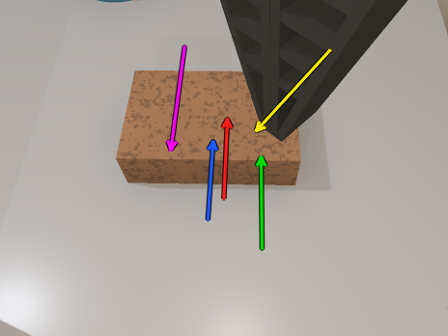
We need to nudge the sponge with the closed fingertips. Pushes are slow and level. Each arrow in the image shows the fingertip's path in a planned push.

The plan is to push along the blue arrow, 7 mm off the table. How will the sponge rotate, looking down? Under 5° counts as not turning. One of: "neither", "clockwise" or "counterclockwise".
neither
